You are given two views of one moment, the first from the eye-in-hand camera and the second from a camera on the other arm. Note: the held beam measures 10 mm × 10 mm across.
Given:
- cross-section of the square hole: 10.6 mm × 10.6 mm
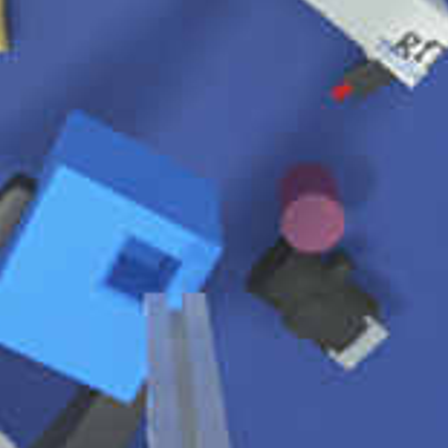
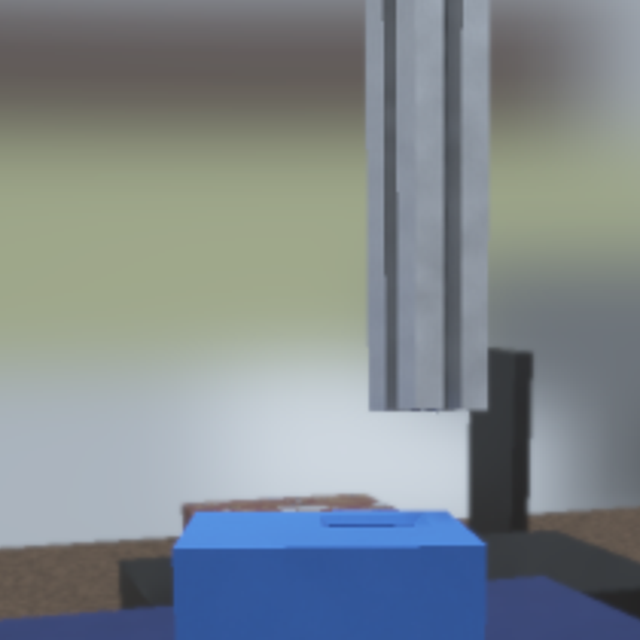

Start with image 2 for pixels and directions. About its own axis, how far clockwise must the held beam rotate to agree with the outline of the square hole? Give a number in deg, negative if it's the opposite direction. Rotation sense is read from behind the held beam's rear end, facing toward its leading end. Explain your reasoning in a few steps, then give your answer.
Across its leading end, its midline runs from (391, 410) to (462, 410)
Matched to the square hole, that would run from (384, 410) to (469, 410)
So it's rolled about 29° counterclockwise
So: 29
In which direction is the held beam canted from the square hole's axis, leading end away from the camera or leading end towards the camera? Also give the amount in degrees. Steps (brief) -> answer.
If it were straight, the held beam would be seen about 88° from end-on
It's seen about 92° from end-on
Its rear end leans 92 - 88 = 4° away from the camera, so its leading end points towards the camera
So: Towards, 4°
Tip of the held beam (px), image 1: (174, 320)
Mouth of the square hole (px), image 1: (142, 275)
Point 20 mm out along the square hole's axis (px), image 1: (141, 322)
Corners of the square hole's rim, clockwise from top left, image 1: (130, 237), (183, 264), (154, 312), (102, 286)
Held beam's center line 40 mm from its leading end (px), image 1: (185, 423)
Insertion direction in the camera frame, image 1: [-0.05, -0.48, 0.88]
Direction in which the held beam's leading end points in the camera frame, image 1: [-0.07, -0.43, 0.90]
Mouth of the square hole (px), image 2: (373, 520)
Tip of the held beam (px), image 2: (427, 410)
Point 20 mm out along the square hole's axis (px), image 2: (373, 347)
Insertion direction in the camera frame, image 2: [0.00, 0.98, 0.20]
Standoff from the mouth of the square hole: 12.8 mm
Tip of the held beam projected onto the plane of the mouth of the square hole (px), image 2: (426, 519)
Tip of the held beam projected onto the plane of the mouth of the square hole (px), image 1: (174, 290)
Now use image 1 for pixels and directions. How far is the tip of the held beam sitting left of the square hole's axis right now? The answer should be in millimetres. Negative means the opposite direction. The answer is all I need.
-5.6
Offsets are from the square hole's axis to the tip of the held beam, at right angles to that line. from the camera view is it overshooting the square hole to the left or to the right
to the right
